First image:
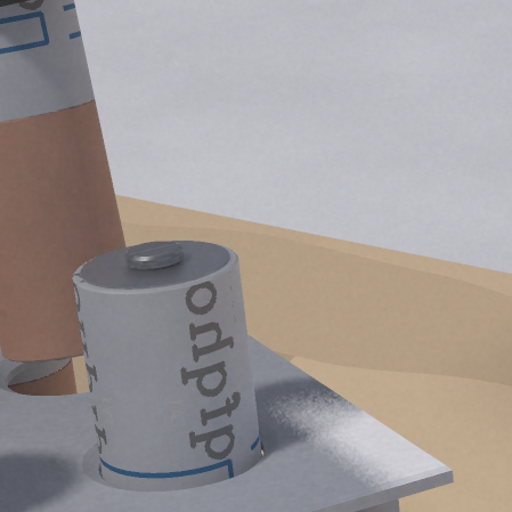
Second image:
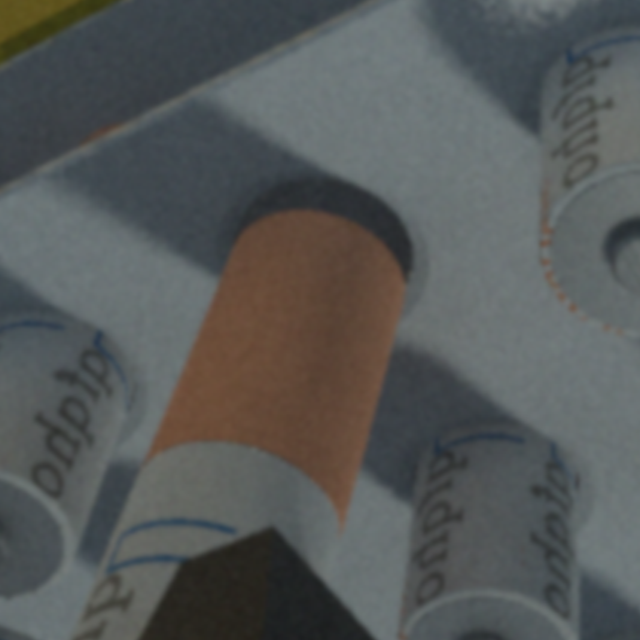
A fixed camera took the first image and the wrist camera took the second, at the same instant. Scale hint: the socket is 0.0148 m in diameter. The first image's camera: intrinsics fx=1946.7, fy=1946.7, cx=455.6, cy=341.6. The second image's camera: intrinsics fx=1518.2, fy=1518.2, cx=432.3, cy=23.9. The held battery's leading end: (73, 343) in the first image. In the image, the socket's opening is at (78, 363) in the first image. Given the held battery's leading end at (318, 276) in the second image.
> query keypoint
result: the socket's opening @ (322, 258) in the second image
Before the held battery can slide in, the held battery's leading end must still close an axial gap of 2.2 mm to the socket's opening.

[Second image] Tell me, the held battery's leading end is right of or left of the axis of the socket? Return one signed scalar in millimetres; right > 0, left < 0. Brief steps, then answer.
Tip at (318, 276), socket at (322, 258)
Gap along the axis ≈ 2.2 mm
Pushed straight in, it lands at (321, 260)
Its miss has a component of 0.5 px left
Scale that way ≈ 12.28 px/mm
Offset = 0.5 / 12.28 = 0.0 mm
So: 0.0

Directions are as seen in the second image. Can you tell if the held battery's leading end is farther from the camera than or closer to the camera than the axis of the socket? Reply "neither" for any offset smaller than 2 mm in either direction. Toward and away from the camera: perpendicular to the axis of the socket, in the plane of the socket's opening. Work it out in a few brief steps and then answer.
The second image: tip at (318, 276), socket at (322, 258)
The first image: tip at (73, 343), socket at (78, 363)
Let g be the gap along the axis, d the offset away from the second image's camera, and s the offset to the right in the second image
s ≈ 0.0 mm
In the second image it looks 1.4 mm out along the axis: 0.6 g + 0.8 d = 1.4
In the first image it looks 2.1 mm out along the axis: 0.94 g + 0.15 d - 0.29 s = 2.1
Solving: g = 2.2 mm, d = 0.1 mm
So: neither

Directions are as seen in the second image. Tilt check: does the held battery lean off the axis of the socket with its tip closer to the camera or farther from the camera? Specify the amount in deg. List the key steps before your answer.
Tip at (318, 276)
20 mm back along its center line: (252, 470)
If it were straight, that would be at (277, 453)
The difference has a component of 23.6 px farther from the camera
At about 10.78 px/mm, that's 23.6 / 10.78 = 2.2 mm
Its rear end leans asin(2.2 / 20) = 6° that way, so its tip points closer to the camera
So: Closer, 6°
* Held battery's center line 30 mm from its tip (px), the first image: (8, 49)
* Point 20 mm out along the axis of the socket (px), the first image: (49, 173)
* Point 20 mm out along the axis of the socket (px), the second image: (283, 430)
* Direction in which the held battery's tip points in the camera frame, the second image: [0.17, -0.53, 0.83]
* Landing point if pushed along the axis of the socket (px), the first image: (76, 363)

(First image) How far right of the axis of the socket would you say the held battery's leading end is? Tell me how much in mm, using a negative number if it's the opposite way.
-0.1
